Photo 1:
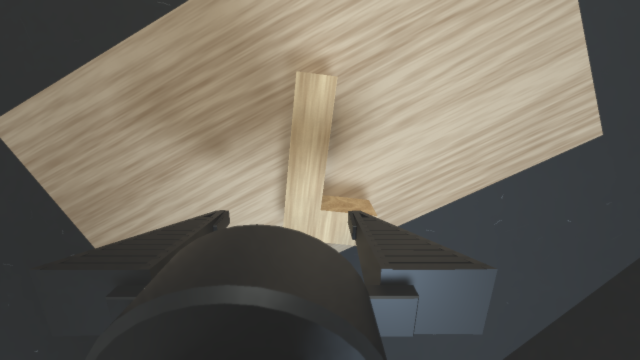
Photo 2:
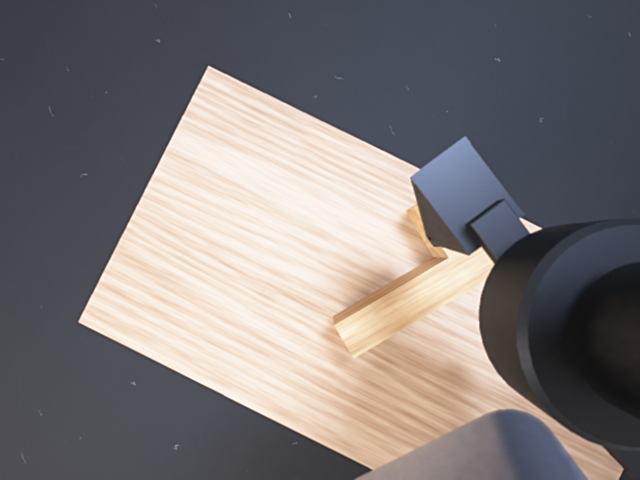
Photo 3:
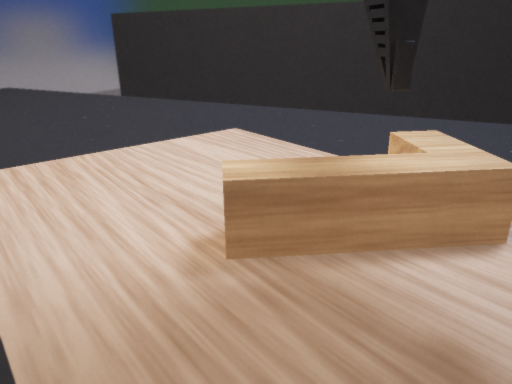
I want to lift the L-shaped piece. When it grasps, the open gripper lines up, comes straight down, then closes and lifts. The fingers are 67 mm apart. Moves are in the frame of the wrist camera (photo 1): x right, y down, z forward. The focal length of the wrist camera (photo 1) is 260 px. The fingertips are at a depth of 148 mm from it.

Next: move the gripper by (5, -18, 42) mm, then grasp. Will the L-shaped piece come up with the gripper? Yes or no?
Yes

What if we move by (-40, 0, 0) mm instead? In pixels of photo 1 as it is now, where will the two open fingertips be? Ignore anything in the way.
(159, 216) and (277, 216)

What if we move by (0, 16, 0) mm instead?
(229, 244) and (347, 244)

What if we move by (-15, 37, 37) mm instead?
(226, 261) and (320, 261)

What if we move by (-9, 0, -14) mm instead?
(203, 220) and (334, 220)
